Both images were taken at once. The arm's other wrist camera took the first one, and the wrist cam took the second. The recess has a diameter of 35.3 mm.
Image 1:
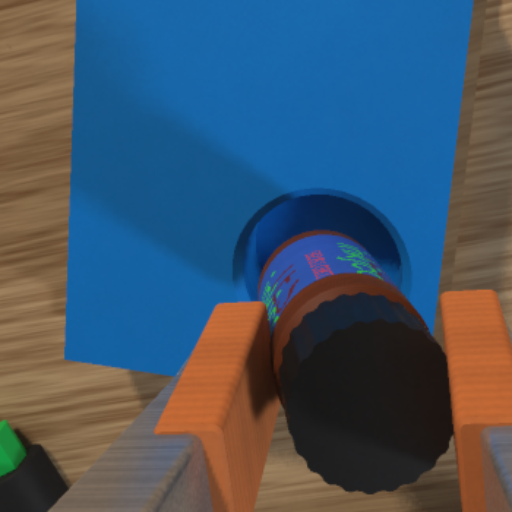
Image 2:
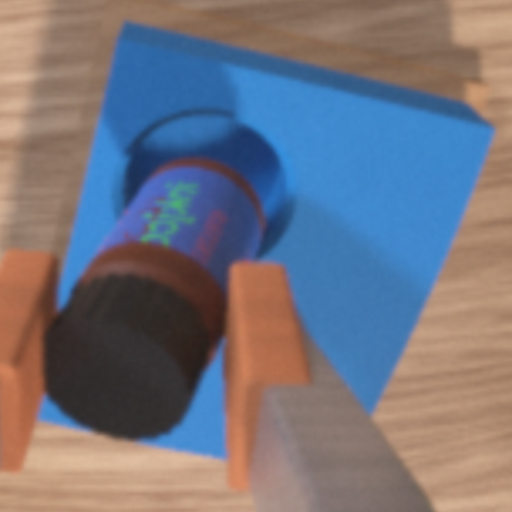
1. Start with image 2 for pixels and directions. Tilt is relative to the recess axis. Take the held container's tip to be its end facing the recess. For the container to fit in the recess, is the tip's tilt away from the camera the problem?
No
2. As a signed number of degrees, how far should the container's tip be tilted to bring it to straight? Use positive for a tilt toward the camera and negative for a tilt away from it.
-3.7°
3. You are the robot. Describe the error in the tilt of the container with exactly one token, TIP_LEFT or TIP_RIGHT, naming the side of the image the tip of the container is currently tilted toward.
TIP_RIGHT
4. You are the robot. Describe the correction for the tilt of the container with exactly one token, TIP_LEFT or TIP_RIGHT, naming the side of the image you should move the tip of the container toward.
TIP_LEFT
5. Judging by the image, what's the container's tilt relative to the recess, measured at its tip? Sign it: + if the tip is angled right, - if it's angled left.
15.3°
